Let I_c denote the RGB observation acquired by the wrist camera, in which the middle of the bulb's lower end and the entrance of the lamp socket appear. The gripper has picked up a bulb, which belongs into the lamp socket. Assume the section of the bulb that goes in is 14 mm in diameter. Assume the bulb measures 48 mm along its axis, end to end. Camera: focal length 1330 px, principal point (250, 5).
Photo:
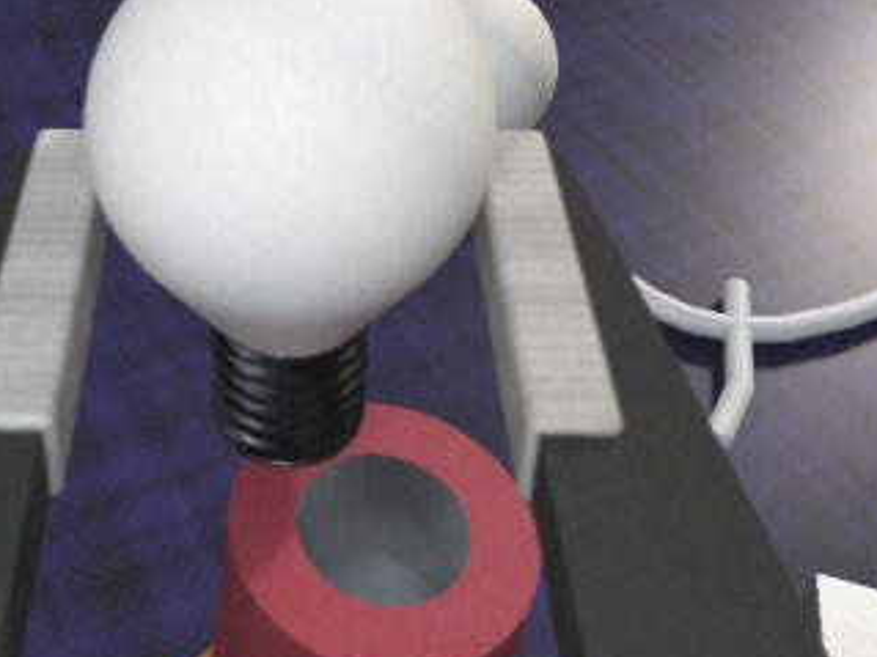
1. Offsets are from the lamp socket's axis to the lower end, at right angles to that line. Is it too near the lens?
No
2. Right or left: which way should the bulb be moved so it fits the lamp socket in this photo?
right
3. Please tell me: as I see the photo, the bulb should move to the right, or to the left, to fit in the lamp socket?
To the right
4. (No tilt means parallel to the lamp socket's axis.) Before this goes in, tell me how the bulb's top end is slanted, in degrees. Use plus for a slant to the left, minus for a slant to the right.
+6°
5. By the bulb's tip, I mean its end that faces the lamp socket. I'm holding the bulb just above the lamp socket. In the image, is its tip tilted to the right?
Yes
